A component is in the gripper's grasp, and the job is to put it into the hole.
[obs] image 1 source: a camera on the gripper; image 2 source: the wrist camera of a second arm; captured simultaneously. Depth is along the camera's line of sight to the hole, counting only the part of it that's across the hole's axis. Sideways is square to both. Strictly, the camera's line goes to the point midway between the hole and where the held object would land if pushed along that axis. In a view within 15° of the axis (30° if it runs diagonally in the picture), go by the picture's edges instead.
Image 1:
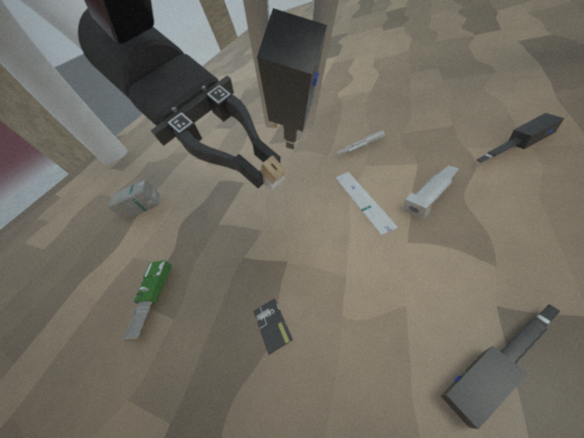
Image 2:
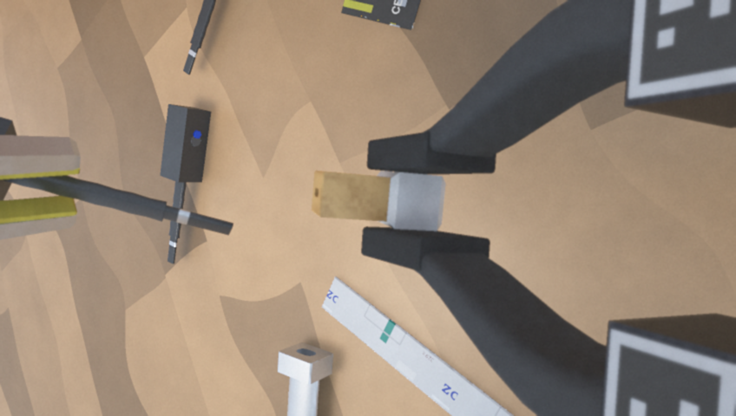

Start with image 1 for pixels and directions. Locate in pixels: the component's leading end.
[289, 147]
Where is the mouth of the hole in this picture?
[274, 166]
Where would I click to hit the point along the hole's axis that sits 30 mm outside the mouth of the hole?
[280, 150]
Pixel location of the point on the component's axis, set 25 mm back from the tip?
[290, 133]
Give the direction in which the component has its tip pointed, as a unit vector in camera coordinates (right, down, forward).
[-0.02, 0.04, 1.00]
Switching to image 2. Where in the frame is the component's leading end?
[231, 229]
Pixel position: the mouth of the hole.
[316, 192]
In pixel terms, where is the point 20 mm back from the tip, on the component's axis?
[149, 208]
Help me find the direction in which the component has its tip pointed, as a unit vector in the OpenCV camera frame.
[0.91, 0.27, 0.31]
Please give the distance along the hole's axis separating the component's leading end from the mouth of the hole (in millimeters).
20.9
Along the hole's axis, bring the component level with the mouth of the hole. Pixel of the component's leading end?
[312, 234]
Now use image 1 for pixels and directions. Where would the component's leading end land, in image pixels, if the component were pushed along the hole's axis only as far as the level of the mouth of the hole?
[284, 158]
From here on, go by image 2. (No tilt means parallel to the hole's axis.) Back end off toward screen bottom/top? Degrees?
Toward screen top, 12°
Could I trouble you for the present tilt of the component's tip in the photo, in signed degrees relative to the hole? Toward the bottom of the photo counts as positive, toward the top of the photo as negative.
+12°
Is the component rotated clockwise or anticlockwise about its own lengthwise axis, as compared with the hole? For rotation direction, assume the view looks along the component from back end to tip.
Anticlockwise
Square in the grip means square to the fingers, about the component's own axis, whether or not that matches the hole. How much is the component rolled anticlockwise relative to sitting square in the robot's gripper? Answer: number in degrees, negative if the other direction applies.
-17
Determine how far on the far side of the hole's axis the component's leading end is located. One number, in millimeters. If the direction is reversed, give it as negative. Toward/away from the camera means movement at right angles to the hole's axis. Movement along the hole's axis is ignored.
1.4
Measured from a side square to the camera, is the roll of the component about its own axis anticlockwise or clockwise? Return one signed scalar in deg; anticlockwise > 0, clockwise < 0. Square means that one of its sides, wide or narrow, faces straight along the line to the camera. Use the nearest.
23
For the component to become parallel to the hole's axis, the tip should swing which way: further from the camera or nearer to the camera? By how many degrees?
5 degrees nearer
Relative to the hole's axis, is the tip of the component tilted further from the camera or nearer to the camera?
Further
